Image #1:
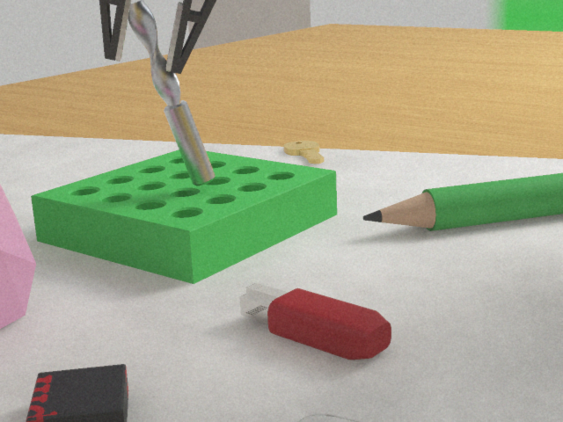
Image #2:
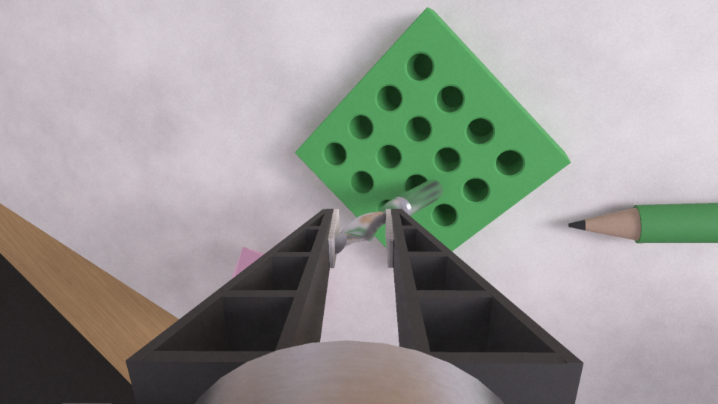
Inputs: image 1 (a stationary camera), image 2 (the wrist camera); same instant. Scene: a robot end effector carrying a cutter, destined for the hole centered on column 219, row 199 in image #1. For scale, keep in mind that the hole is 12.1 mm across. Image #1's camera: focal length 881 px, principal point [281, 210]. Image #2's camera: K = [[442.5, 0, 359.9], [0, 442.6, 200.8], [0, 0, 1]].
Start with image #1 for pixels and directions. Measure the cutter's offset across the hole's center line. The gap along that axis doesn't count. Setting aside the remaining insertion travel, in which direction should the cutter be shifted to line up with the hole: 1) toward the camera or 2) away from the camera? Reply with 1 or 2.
1

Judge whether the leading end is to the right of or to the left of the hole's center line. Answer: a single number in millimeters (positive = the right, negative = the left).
-5.7

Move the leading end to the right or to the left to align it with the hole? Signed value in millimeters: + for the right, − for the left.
5.7

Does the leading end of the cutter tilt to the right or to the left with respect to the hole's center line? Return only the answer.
Right
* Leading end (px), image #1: [204, 181]
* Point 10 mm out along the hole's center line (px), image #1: [218, 175]
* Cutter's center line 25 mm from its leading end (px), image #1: [183, 127]
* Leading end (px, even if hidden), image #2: [433, 189]
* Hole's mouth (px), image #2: [444, 215]
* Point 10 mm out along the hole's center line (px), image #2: [441, 223]
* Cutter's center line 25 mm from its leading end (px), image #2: [410, 202]
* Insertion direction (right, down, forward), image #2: [0.28, -0.33, 0.90]
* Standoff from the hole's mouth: 3.7 mm
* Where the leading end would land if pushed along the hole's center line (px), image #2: [434, 187]
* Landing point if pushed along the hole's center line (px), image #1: [205, 190]
